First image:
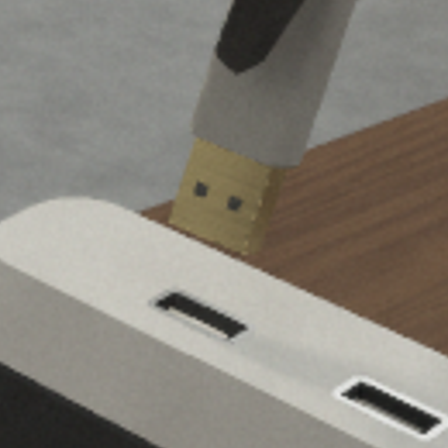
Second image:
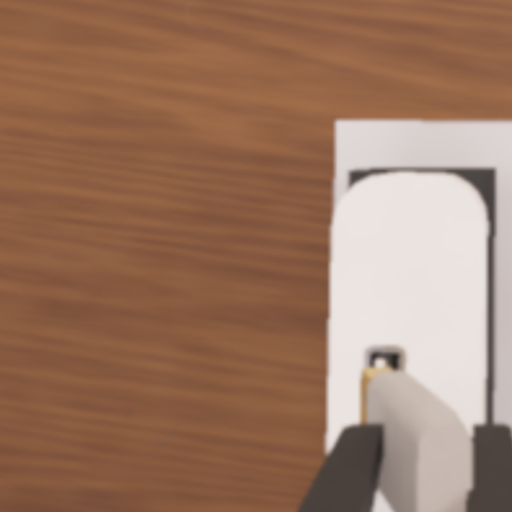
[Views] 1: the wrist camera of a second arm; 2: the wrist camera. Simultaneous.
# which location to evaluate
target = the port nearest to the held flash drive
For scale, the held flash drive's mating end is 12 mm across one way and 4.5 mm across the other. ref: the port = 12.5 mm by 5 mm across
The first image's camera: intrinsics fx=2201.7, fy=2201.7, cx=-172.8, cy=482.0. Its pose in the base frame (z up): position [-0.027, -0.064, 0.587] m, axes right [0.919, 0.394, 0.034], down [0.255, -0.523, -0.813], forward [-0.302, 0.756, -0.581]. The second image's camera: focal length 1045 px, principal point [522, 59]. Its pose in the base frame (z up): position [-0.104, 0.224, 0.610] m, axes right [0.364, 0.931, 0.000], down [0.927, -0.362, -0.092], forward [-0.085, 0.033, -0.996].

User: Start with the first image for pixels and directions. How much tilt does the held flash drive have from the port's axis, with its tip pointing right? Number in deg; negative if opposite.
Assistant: -10
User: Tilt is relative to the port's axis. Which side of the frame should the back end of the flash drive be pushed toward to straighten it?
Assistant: Left
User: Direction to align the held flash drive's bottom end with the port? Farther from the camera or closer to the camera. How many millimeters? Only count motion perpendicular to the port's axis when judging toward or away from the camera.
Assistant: Closer, 0.1 mm
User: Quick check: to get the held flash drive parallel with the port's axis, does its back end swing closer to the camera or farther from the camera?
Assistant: Closer
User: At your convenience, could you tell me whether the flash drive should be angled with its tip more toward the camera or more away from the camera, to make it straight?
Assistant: Away
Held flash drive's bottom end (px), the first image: [212, 238]
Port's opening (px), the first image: [201, 315]
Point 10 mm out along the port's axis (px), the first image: [211, 250]
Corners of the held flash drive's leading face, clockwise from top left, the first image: [166, 222], [184, 221], [259, 254], [241, 255]
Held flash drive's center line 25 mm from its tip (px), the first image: [275, 52]
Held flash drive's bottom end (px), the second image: [374, 407]
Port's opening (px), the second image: [384, 390]
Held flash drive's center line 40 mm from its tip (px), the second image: [442, 482]
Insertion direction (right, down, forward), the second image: [0.00, 0.09, 1.00]
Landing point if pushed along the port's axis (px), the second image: [384, 390]
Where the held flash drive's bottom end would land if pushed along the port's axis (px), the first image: [200, 315]
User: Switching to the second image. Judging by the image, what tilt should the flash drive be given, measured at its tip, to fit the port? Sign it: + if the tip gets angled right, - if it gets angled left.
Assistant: 19°
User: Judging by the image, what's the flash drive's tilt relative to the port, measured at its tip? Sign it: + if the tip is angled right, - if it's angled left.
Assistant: -19°
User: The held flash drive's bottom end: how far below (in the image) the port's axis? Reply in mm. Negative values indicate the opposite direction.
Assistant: -0.1
